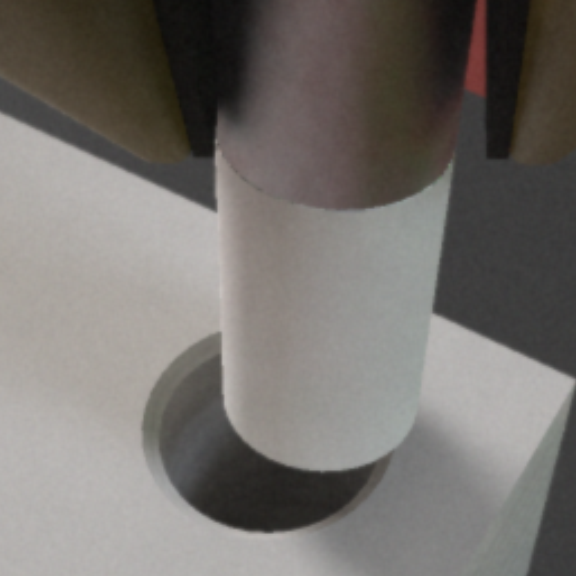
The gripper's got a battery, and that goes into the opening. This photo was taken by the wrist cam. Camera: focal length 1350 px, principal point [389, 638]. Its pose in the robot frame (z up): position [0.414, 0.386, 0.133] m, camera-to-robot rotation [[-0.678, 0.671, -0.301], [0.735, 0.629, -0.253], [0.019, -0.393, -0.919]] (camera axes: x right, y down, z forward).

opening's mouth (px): [269, 426]
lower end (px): [321, 398]
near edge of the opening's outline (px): [276, 525]
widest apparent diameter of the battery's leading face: 194 px
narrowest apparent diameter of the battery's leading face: 145 px
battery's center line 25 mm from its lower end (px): [337, 105]
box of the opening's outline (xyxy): [157, 334, 380, 524]
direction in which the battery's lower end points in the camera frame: [-0.08, 0.53, 0.84]
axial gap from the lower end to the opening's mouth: 4.0 mm
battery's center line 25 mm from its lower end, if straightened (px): [309, 153]
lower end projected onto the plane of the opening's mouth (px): [322, 428]

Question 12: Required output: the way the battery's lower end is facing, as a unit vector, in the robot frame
[0.16, 0.06, -0.99]

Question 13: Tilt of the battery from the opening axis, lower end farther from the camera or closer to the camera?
closer

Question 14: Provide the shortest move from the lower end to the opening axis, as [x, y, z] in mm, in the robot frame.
[2.7, -3.0, 0.0]

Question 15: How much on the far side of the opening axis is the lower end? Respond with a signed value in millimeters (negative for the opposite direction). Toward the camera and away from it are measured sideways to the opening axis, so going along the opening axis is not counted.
-0.5

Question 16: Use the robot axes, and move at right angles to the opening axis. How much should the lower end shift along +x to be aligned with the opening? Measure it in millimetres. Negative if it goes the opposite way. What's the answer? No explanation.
2.7

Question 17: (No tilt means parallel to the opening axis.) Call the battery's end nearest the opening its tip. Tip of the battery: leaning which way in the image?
Left

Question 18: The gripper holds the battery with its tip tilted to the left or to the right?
The tip is tilted to the left.

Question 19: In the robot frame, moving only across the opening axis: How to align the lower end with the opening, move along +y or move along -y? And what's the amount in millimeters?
-y, 3.0 mm
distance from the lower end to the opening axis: 4.1 mm
